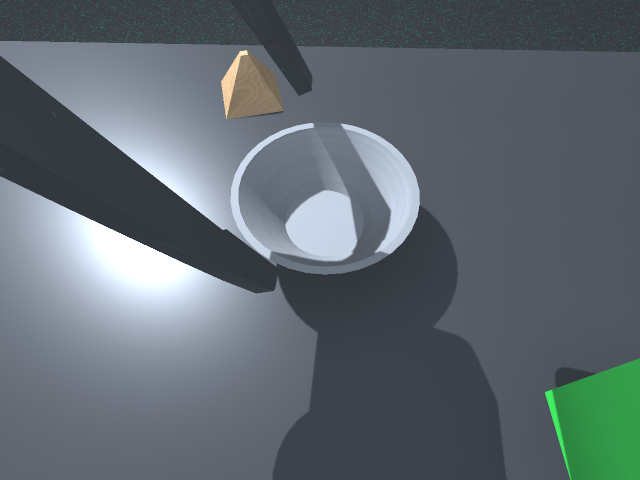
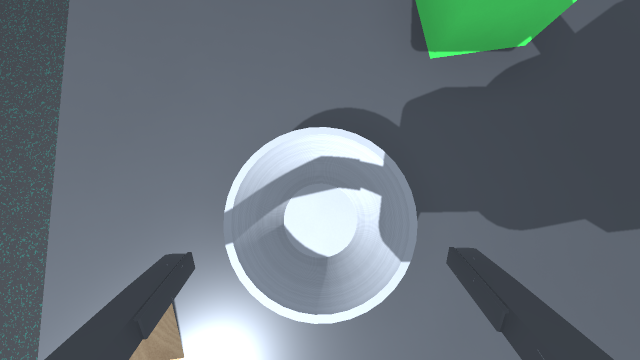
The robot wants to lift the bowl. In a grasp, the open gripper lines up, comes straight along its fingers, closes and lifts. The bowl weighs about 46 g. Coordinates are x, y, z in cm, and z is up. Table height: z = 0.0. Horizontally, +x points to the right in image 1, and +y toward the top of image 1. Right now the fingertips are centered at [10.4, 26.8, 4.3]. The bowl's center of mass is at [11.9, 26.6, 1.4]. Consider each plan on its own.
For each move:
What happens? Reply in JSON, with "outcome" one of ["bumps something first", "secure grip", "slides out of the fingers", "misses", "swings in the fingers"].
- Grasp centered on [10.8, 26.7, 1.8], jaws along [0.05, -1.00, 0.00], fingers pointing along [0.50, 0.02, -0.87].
{"outcome": "secure grip"}
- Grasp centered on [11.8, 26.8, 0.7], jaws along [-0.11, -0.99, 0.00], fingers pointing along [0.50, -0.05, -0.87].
{"outcome": "secure grip"}
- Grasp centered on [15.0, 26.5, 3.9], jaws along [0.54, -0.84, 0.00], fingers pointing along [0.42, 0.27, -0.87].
{"outcome": "misses"}
